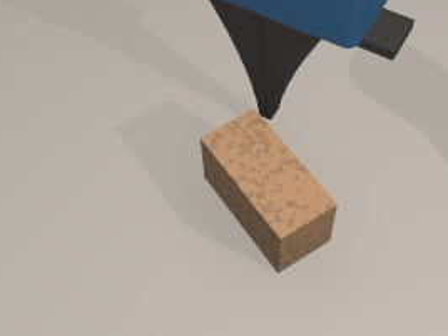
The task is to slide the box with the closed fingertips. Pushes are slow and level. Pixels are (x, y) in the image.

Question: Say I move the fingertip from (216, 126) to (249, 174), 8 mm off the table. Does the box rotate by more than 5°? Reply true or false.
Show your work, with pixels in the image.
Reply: In the image, it goes mostly down.
The center of mass is at (266, 189). Projected to the push's height, it's at (265, 200).
The push's line passes through the center of mass.
Pushing down, through the center of mass, slides it with almost no turn.
Answer: false
